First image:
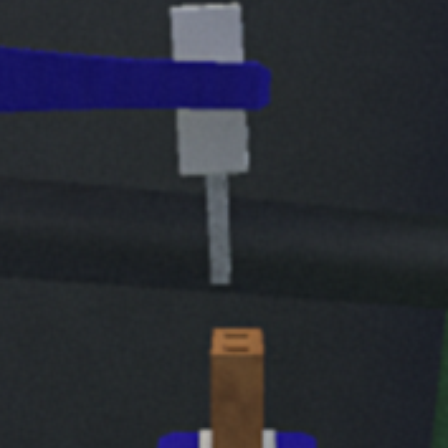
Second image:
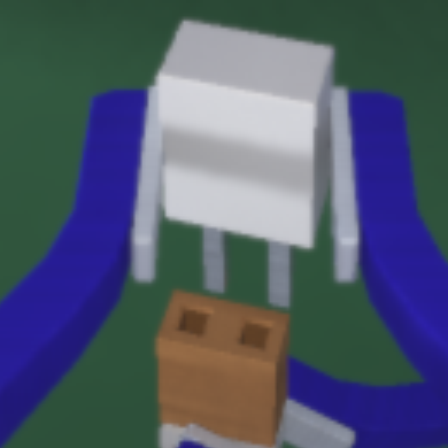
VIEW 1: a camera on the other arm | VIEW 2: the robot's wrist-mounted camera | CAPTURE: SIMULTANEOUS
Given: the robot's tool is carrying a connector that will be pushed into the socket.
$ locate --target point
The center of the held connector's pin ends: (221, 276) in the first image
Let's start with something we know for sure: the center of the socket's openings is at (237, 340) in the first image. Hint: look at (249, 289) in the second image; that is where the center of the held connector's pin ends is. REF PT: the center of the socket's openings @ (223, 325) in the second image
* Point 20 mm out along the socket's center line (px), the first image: (237, 206)
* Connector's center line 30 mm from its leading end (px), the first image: (210, 65)
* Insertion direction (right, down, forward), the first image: [0.00, 1.00, 0.10]
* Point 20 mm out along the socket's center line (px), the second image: (223, 212)
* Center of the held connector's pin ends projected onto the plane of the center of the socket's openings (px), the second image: (248, 347)
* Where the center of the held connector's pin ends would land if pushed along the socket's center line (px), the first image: (221, 347)
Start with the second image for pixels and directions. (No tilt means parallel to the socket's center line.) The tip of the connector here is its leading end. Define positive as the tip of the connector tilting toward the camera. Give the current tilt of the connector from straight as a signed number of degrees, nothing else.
-3
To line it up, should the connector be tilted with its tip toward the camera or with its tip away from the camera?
Tilt it 3° with its tip toward the camera.
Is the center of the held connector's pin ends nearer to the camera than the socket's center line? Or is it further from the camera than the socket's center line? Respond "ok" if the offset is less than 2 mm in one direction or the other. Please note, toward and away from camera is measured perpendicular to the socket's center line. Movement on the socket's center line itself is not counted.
Nearer
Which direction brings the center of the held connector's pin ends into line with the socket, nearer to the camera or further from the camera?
Further
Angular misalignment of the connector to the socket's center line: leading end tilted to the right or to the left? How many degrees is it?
Right, 1 degree
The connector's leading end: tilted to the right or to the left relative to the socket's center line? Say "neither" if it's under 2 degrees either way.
neither
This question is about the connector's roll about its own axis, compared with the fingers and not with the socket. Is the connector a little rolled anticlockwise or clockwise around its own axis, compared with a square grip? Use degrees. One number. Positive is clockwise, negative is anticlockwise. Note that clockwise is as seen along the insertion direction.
+15
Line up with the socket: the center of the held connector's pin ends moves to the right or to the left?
Left
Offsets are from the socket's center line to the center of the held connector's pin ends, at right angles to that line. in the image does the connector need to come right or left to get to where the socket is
left
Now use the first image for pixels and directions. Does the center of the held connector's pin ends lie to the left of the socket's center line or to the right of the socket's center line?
Left
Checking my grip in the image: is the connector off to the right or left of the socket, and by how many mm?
Left, 2 mm
